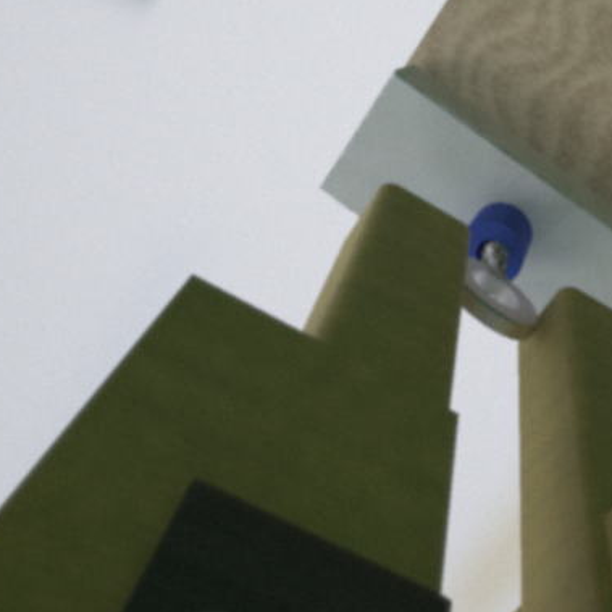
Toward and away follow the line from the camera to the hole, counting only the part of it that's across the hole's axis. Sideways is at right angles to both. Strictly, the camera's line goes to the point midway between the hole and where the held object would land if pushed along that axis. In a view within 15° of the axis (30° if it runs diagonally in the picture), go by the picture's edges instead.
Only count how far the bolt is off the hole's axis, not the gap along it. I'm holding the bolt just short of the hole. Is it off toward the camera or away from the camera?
It's off toward the camera.
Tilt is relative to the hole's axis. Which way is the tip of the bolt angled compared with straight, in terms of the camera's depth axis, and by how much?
Away from the camera, 7°
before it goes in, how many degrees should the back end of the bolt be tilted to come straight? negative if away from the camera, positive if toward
-7°
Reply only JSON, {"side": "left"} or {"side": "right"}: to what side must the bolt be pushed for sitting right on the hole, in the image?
{"side": "left"}
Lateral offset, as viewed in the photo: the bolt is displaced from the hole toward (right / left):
Right
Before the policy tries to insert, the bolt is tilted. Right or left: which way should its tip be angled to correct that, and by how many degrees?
Right, 6 degrees
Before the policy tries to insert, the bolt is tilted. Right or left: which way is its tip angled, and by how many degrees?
Left, 6 degrees
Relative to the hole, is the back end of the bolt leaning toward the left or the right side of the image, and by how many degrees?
Toward the right side, 6 degrees
